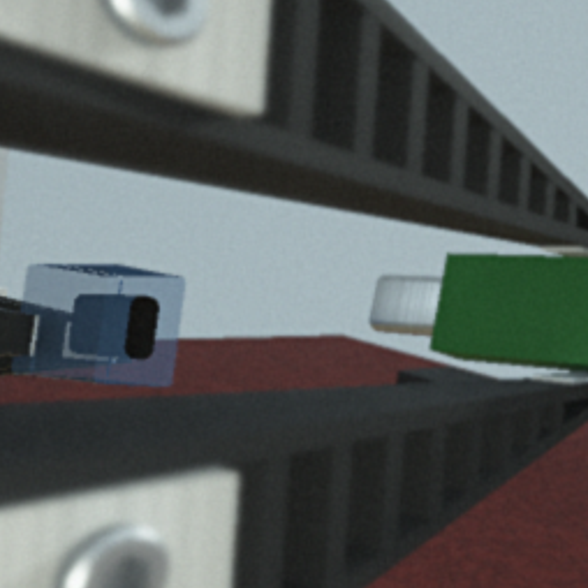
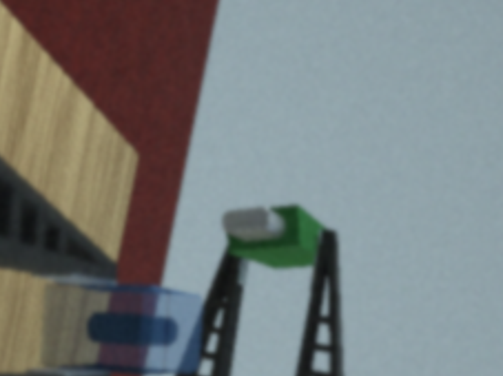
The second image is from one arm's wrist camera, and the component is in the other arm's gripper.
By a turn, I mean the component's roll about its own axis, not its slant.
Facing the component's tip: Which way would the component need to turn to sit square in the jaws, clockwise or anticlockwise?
clockwise
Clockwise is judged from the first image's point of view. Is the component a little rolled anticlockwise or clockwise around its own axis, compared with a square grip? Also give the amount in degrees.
12° clockwise
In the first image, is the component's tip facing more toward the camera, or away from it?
away
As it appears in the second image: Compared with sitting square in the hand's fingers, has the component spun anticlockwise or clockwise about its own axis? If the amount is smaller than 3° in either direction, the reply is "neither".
anticlockwise
